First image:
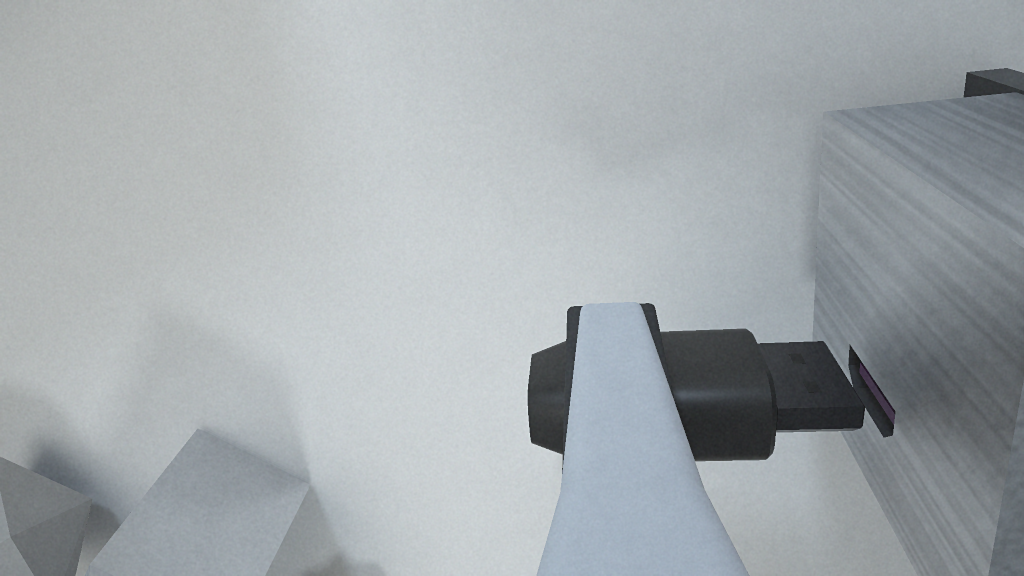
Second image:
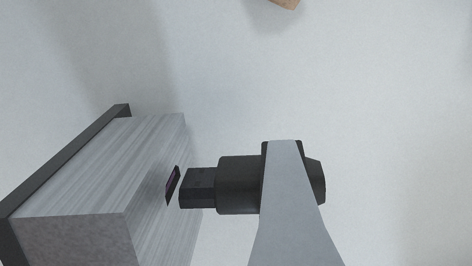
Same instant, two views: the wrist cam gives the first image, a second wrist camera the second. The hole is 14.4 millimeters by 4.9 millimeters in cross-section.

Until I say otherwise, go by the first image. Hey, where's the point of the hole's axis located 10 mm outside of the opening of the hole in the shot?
(777, 398)
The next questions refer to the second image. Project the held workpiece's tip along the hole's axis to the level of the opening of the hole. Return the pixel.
(173, 185)
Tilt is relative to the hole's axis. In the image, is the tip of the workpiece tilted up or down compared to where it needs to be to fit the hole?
up
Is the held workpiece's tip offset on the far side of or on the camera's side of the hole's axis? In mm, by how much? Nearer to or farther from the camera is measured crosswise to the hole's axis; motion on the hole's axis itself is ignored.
far side, 0.4 mm
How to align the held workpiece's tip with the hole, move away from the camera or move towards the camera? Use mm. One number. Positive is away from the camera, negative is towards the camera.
-0.4
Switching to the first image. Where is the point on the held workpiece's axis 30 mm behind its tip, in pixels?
(573, 396)
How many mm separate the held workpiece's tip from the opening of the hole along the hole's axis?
3.0 mm
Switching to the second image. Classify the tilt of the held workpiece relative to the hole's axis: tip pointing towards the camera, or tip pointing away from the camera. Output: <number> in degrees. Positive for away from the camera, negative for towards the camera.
-1
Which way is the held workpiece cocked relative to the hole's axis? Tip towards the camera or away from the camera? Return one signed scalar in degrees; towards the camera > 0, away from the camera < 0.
1
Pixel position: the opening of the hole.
(172, 182)
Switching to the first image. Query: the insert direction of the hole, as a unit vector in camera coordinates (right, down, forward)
[0.99, -0.08, -0.12]
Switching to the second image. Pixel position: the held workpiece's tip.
(184, 185)
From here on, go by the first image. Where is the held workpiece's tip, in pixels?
(842, 388)
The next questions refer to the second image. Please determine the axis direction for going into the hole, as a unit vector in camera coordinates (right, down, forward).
[-0.99, 0.08, 0.12]
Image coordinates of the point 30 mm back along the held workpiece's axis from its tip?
(302, 181)
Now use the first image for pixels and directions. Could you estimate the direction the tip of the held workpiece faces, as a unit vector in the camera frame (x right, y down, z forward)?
[0.99, -0.04, -0.11]
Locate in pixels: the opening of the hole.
(869, 393)
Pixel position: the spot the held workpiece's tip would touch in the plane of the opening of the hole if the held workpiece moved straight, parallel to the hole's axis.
(870, 386)
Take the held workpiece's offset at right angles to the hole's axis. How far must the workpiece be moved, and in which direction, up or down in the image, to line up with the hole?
0.7 mm down
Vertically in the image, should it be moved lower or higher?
Lower
